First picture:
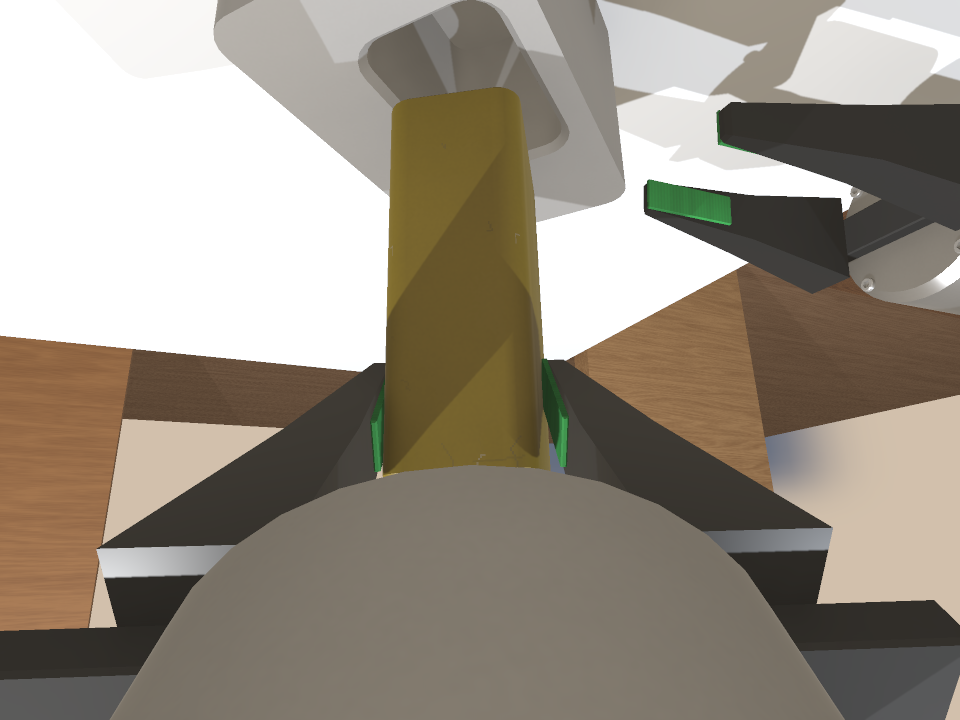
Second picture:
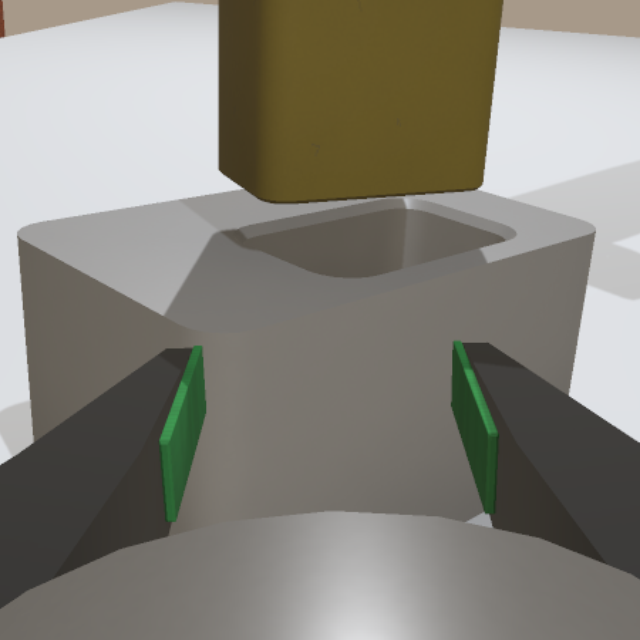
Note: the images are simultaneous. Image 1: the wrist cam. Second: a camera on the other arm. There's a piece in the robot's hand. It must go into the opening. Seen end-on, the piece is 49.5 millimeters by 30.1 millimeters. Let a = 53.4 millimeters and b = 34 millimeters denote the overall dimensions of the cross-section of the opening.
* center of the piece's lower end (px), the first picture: [470, 157]
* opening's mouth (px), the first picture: [472, 104]
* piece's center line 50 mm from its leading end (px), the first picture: [474, 337]
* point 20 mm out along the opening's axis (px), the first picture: [474, 170]
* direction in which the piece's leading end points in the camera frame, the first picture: [-0.03, -0.95, 0.31]
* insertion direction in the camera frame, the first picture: [-0.03, -0.95, 0.31]
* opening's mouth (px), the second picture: [379, 232]
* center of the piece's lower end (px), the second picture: [350, 179]
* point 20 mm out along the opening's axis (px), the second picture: [386, 137]
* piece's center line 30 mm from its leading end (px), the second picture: [359, 26]
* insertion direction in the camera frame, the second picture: [-0.06, 0.92, 0.39]
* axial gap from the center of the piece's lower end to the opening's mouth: 11.3 mm
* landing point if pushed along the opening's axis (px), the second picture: [347, 232]
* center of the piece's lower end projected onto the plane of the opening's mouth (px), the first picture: [470, 122]

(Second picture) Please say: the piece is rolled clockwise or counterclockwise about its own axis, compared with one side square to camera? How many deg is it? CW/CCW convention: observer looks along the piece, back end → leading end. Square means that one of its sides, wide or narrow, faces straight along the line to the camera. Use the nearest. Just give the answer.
counterclockwise, 27°

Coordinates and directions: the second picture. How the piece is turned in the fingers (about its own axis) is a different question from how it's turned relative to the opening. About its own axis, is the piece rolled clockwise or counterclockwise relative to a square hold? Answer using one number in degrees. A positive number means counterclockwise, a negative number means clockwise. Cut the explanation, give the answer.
10

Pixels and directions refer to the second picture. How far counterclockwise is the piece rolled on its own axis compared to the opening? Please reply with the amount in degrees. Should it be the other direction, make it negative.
-17

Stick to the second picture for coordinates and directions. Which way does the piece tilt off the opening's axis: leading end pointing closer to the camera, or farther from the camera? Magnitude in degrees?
0°

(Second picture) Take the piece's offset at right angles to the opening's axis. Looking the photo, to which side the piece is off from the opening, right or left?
Left

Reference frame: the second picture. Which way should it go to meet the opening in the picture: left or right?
Right

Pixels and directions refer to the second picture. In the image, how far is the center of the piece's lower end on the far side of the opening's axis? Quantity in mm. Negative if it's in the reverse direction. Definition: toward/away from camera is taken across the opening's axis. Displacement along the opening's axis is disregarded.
-1.4

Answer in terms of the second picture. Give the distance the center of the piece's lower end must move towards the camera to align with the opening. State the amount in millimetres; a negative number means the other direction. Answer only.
-1.4
